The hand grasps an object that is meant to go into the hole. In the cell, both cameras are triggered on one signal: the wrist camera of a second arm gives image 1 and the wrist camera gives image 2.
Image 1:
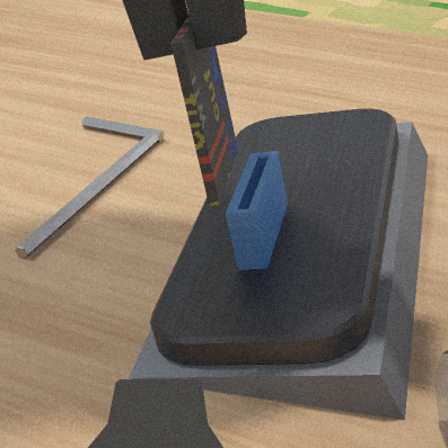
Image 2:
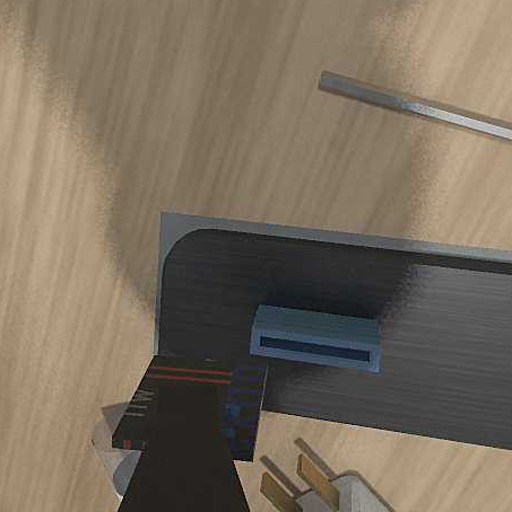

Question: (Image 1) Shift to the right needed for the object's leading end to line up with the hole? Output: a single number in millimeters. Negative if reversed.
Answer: 5.5

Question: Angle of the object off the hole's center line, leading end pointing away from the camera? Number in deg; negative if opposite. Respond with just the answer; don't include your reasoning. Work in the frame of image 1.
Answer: -1

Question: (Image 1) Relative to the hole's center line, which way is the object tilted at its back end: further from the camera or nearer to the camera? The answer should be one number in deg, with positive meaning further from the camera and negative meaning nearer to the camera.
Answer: 1

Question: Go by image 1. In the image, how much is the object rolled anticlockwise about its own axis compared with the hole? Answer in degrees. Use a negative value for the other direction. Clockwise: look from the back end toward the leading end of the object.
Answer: 4

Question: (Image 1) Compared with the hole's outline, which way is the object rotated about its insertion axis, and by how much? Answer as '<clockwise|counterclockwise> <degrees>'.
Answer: counterclockwise 4

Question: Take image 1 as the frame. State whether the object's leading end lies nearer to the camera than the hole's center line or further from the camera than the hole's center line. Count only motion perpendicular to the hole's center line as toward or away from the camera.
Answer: Nearer

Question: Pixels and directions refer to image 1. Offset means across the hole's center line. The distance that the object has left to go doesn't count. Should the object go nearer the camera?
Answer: No
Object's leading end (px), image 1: [224, 176]
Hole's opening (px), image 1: [252, 180]
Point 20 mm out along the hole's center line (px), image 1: [235, 97]
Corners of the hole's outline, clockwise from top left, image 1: [257, 156], [268, 155], [247, 207], [236, 208]
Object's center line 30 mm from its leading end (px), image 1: [191, 31]
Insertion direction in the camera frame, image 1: [0.22, 0.88, 0.43]
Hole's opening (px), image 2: [314, 349]
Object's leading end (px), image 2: [210, 363]
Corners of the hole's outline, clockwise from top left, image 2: [260, 336], [371, 352], [370, 362], [259, 346]
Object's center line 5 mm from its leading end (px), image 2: [206, 374]
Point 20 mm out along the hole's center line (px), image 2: [310, 394]
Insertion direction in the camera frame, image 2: [0.20, -0.21, 0.96]
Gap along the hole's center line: 12.2 mm
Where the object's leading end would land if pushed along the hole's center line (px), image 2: [219, 339]
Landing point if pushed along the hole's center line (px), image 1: [236, 230]
